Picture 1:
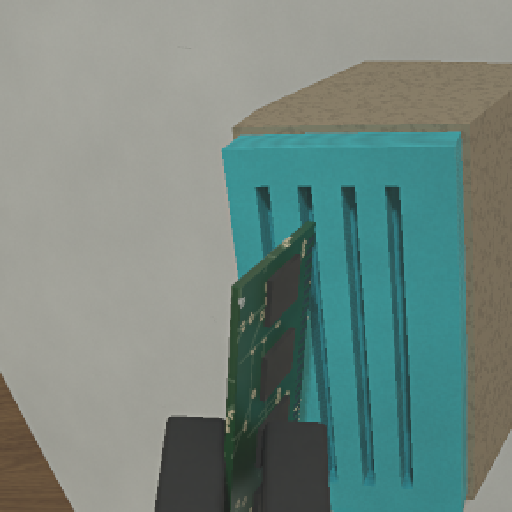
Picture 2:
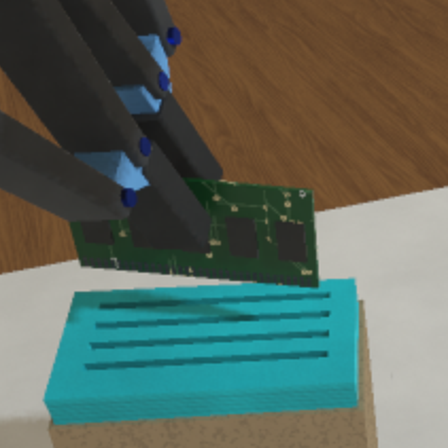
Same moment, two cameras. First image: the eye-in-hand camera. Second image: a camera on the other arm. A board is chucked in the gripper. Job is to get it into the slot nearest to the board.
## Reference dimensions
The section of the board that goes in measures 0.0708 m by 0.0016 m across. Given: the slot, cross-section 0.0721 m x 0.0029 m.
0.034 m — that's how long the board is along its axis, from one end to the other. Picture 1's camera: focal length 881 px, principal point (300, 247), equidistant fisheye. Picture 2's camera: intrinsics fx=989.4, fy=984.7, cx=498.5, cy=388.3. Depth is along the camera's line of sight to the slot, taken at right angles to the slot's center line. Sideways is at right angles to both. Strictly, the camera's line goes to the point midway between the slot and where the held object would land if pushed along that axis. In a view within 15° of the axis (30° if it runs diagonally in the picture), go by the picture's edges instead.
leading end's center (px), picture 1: (297, 391)
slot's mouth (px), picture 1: (319, 347)
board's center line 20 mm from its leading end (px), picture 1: (258, 441)
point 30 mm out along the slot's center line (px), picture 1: (277, 423)
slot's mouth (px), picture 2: (212, 319)
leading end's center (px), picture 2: (200, 276)
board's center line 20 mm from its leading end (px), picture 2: (190, 220)
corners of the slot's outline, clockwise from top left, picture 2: (95, 322), (329, 310), (328, 317), (93, 329)
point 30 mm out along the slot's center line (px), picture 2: (192, 244)
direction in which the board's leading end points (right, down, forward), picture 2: [-0.07, 0.73, 0.68]
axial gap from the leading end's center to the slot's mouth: 18.1 mm
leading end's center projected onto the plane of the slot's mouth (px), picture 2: (212, 320)
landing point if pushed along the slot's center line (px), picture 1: (321, 347)

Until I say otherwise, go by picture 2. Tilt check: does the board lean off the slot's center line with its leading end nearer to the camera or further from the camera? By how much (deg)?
3° nearer

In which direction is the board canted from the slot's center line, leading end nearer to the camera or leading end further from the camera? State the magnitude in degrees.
3° nearer

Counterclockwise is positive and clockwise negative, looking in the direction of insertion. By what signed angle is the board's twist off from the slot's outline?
-9°

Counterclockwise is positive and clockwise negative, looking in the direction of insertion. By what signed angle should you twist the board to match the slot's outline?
+9°

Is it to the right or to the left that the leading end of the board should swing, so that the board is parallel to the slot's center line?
right

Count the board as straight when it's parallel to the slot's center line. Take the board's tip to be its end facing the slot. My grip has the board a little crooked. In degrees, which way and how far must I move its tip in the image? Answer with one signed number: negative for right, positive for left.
-4°
